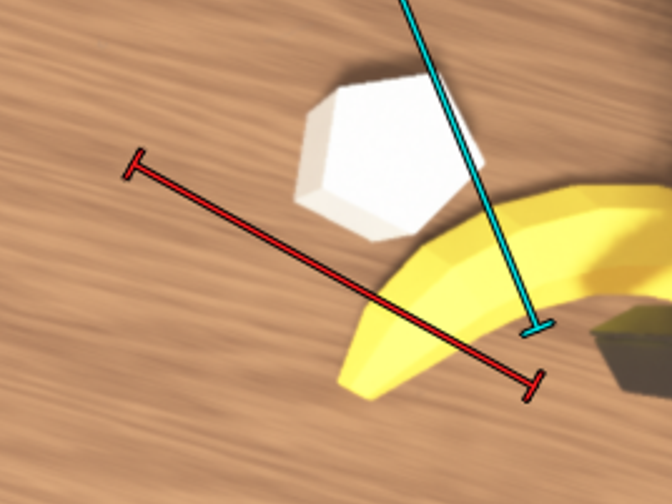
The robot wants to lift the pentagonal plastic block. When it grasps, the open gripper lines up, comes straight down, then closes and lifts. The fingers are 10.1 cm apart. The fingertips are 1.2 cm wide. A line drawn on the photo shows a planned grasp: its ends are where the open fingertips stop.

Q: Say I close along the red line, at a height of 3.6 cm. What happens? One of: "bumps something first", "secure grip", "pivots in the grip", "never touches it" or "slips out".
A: never touches it
